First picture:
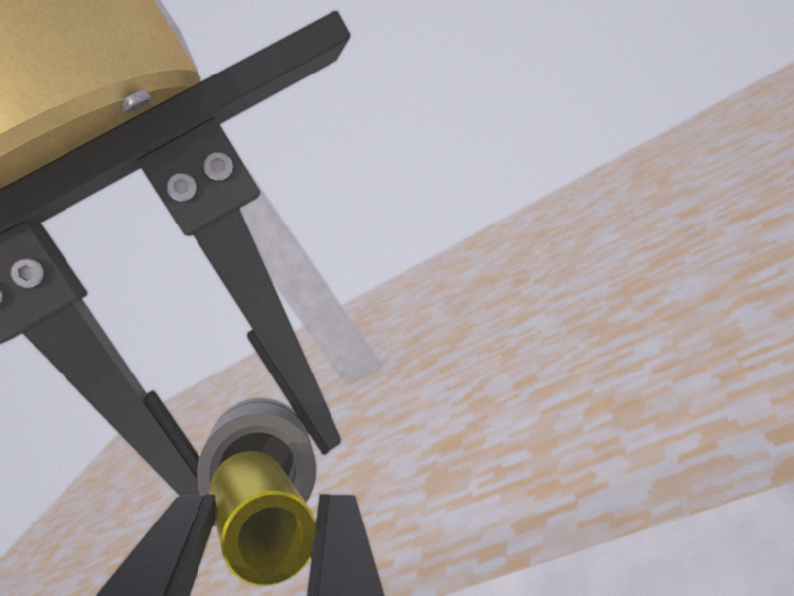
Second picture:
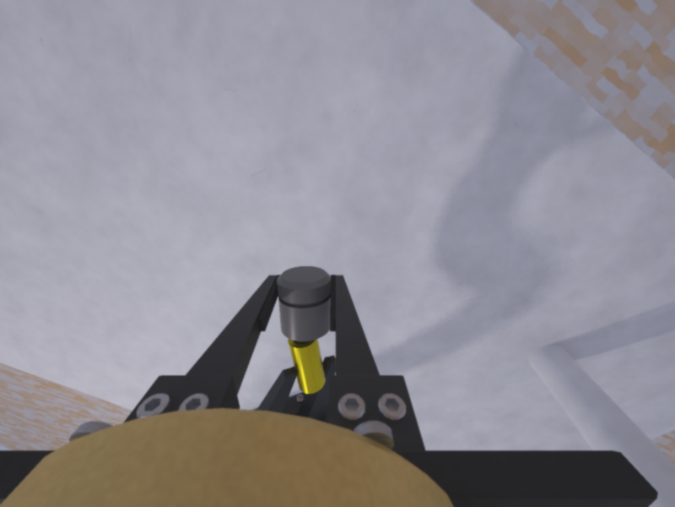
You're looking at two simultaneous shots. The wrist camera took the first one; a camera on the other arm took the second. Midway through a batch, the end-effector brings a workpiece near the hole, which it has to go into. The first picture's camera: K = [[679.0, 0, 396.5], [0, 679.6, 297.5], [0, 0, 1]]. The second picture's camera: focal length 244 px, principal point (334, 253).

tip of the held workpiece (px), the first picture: (248, 488)
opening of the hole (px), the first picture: (257, 472)
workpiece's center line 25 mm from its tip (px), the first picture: (268, 534)
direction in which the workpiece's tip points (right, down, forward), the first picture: [-0.32, 0.01, 0.95]
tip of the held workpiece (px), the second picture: (302, 337)
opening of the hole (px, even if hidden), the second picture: (306, 325)
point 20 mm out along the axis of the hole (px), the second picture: (307, 362)
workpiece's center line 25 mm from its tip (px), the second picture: (311, 378)
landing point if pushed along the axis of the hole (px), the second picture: (301, 324)
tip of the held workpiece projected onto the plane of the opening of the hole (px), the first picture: (249, 479)

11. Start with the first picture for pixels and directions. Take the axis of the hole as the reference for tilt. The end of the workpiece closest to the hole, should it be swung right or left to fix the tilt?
It should be swung right.

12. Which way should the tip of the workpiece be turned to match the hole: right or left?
Right

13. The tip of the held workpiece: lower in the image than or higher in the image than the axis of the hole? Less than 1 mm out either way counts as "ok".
lower

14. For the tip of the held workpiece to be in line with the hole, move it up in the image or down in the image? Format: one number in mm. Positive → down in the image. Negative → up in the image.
-1

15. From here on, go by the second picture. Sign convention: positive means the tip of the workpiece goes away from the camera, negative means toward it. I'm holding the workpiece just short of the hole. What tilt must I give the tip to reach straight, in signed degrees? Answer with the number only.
3

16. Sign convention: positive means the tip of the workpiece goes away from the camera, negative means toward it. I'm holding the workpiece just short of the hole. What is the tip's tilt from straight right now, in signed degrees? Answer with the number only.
-3
